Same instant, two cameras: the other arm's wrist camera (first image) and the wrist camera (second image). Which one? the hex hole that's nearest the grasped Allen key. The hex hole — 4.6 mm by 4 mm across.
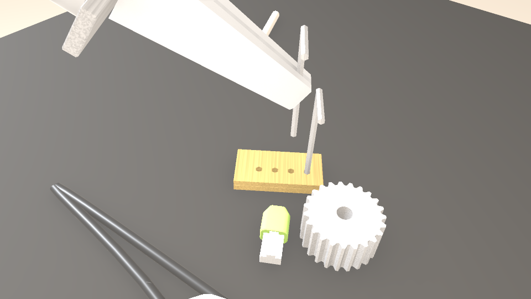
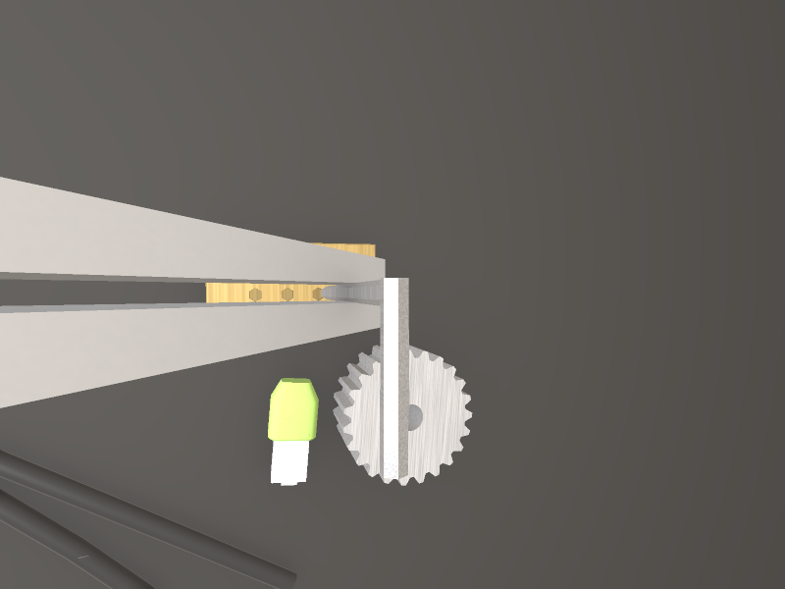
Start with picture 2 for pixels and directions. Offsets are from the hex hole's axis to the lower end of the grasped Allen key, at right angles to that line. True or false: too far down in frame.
False

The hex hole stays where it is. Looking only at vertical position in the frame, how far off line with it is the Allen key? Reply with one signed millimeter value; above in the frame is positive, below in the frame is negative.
+0.6 mm

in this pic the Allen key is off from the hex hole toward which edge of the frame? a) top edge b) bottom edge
a

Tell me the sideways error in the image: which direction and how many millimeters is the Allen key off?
Left, 0.9 mm
